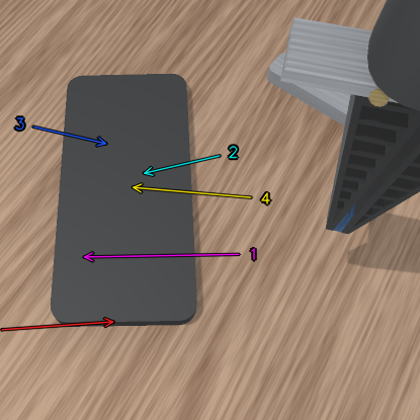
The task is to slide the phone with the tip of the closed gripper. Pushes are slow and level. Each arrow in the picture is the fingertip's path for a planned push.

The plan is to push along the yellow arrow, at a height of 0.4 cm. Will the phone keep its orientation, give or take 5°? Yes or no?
Yes
